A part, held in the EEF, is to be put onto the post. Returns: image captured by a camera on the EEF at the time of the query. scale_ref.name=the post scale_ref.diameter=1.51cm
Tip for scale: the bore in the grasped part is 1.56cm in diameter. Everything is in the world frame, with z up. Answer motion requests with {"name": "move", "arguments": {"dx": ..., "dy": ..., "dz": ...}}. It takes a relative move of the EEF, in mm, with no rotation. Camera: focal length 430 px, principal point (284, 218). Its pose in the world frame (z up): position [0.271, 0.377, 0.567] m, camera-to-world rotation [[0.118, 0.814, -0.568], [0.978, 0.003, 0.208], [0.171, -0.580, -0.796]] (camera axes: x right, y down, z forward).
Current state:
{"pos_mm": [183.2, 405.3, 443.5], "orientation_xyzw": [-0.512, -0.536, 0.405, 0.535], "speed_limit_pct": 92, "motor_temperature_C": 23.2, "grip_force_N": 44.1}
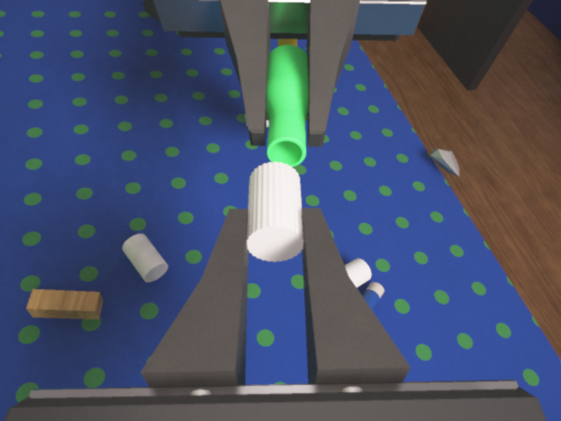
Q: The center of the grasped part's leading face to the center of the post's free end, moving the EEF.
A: {"name": "move", "arguments": {"dx": -8.3, "dy": 4.5, "dz": 6.9}}

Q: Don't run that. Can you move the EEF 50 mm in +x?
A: {"name": "move", "arguments": {"dx": 50.0, "dy": 0.0, "dz": 0.0}}
